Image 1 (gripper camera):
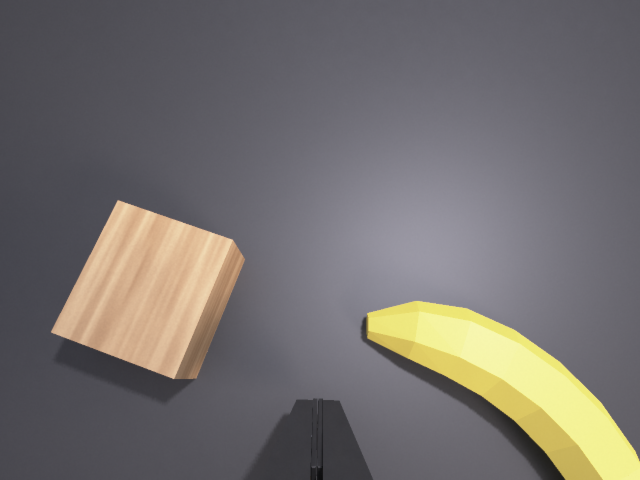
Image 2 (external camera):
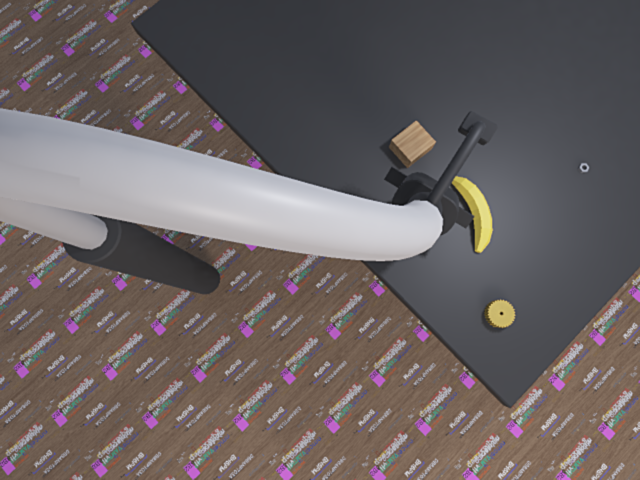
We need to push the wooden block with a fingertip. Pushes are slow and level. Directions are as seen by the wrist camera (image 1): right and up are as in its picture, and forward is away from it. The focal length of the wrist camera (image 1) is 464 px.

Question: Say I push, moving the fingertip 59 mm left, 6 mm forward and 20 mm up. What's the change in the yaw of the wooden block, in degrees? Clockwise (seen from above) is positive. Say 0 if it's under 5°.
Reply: 28
